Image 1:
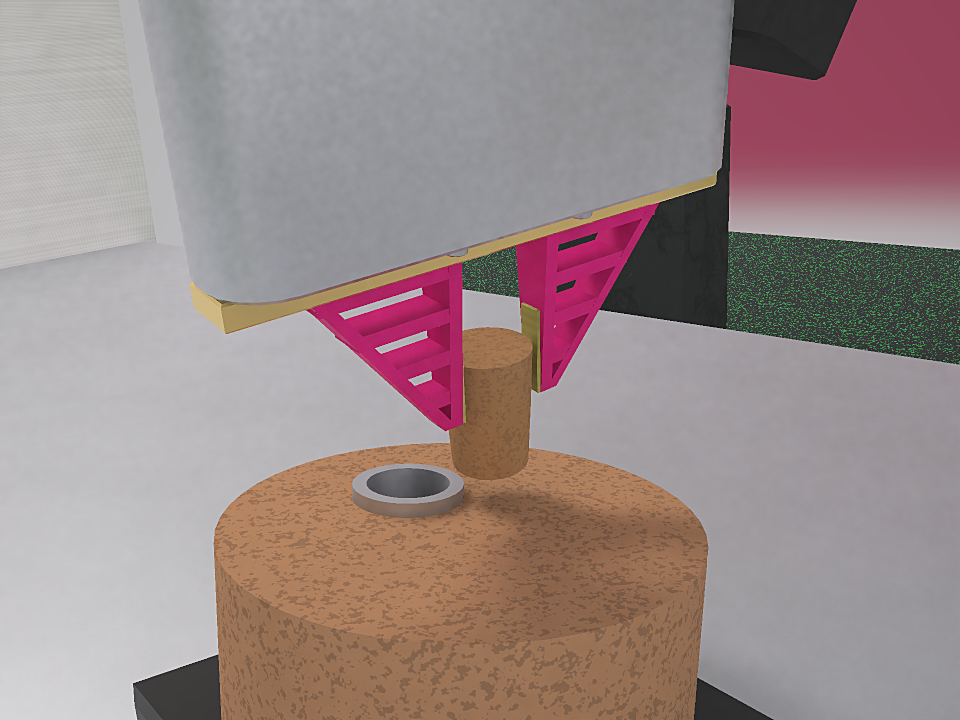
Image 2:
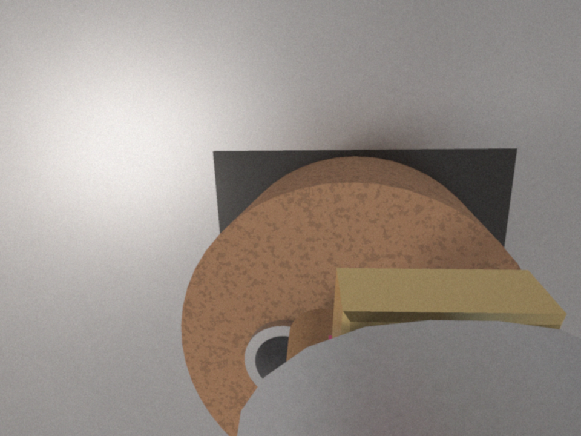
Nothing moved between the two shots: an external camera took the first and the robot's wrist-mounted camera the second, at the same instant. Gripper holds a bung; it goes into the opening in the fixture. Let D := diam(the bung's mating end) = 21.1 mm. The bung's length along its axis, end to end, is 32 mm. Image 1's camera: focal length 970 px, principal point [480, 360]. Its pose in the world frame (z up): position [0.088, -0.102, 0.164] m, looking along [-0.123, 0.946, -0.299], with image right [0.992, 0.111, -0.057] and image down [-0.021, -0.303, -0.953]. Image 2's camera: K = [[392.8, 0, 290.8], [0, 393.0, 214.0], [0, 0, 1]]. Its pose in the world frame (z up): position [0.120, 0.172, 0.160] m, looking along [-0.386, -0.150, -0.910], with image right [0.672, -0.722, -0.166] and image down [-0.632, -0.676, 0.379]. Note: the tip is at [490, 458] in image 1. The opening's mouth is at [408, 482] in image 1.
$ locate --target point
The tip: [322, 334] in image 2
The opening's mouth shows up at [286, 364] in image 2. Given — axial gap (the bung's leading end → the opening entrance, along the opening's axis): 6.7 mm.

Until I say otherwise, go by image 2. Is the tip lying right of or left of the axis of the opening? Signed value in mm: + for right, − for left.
9
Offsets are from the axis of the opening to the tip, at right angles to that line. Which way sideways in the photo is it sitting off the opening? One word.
right
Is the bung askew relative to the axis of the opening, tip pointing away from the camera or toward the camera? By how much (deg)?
9 deg toward
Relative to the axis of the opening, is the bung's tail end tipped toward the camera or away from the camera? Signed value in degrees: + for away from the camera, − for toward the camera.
9
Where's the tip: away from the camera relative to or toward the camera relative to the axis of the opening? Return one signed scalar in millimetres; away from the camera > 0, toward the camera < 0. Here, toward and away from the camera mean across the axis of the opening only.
-19
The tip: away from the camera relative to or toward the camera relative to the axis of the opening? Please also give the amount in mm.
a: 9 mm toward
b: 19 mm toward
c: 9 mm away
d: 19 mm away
b
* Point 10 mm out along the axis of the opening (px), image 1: [408, 445]
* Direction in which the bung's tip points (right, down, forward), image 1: [0.04, 0.89, 0.46]
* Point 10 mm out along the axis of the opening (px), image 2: [280, 385]
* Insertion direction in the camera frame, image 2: [0.17, -0.28, 0.94]
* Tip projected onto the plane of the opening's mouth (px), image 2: [324, 321]
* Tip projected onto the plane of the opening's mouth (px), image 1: [489, 483]
